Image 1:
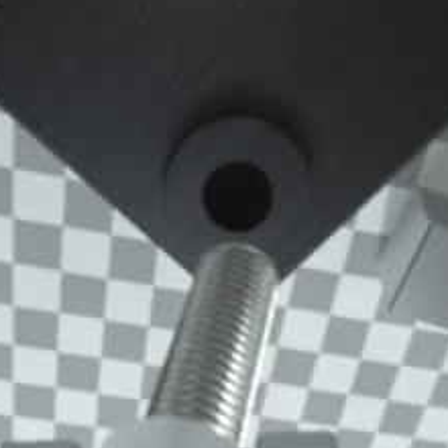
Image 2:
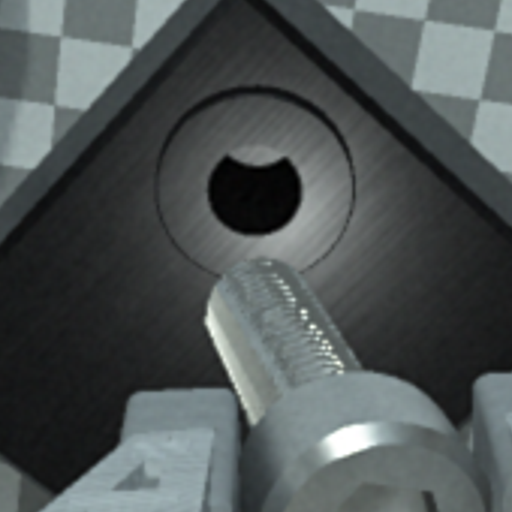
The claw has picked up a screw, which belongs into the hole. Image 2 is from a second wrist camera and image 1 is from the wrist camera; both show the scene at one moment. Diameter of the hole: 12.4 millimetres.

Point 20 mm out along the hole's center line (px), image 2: [253, 249]

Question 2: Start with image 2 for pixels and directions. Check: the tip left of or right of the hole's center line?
Right
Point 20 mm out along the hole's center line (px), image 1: [240, 248]

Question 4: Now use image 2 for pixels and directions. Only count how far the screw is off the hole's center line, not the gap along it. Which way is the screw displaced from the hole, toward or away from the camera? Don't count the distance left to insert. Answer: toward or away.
away

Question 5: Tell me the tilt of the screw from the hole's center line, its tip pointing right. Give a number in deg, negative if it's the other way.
-10.1

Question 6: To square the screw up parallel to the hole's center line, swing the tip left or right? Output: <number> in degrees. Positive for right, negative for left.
10.1
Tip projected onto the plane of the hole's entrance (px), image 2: [261, 203]
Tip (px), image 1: [238, 278]
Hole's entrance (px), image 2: [255, 191]
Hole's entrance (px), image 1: [237, 197]

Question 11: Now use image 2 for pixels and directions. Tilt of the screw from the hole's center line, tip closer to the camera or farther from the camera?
Farther
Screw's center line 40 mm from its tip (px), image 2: [341, 465]
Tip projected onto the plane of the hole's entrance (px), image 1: [233, 188]
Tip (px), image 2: [259, 308]

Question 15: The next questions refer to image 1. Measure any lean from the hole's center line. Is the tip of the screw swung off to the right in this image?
Yes.

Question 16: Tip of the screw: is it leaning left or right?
Right.
